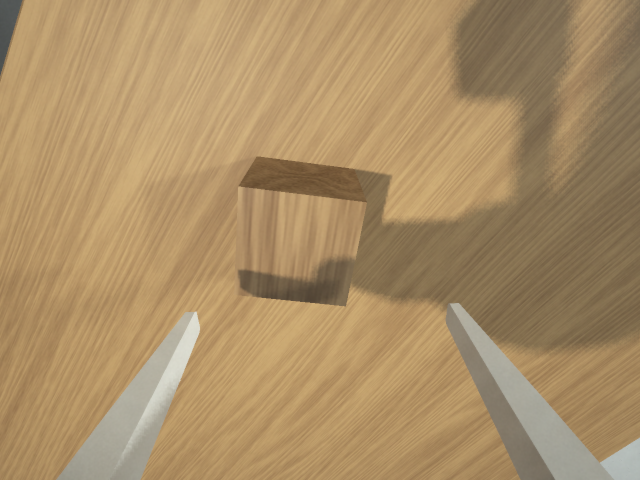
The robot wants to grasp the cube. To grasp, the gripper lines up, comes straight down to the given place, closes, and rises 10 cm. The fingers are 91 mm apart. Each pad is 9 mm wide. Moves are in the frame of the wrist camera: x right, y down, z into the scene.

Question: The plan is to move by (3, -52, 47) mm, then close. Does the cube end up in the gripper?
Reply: Yes.

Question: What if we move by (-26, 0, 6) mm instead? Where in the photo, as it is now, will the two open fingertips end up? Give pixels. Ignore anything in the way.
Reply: (135, 316) and (373, 308)

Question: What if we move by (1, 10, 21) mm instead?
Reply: (217, 332) and (431, 325)
